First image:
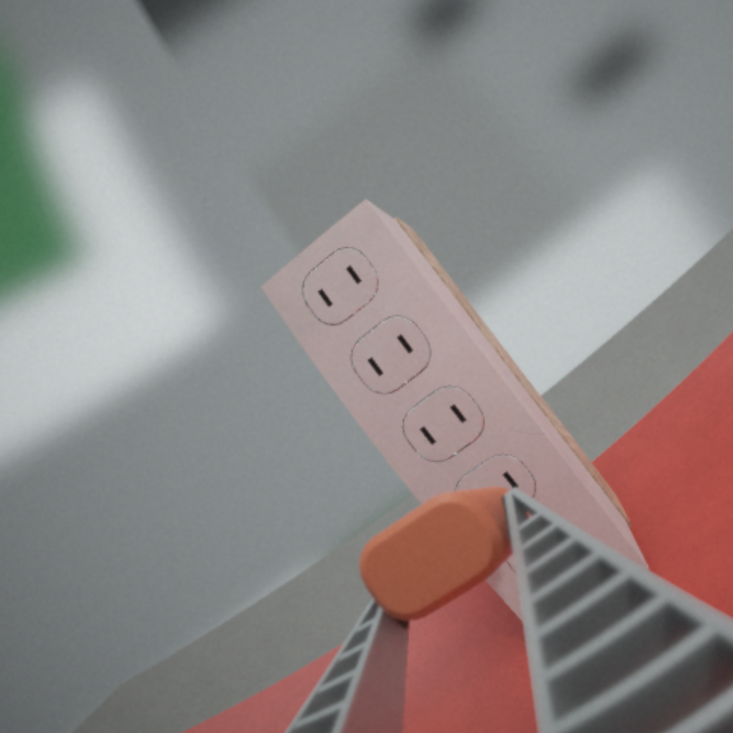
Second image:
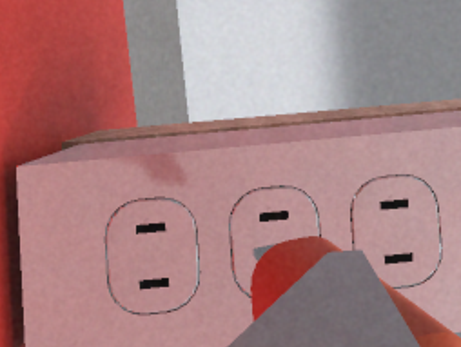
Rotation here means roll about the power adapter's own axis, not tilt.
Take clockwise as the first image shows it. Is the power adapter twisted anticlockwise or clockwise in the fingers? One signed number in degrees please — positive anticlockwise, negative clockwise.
0
